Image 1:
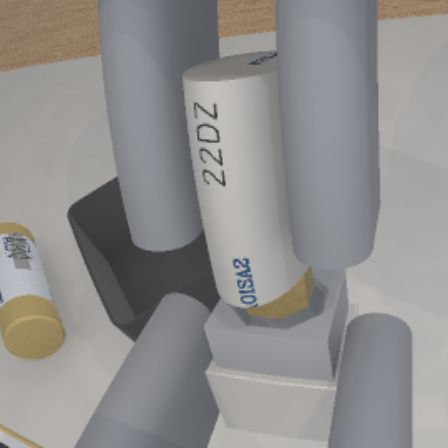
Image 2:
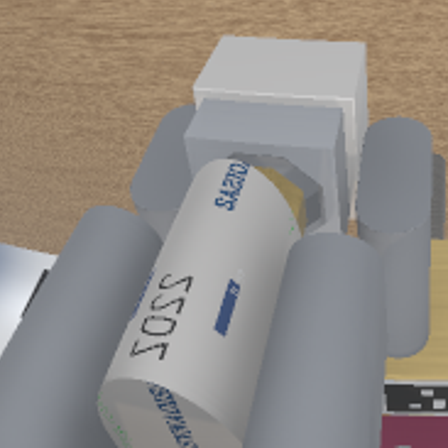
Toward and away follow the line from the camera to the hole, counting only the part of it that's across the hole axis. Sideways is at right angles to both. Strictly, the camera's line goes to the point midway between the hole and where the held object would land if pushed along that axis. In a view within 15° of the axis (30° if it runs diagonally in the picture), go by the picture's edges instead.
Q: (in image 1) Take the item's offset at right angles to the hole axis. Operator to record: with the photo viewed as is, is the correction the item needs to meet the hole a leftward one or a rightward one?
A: Rightward
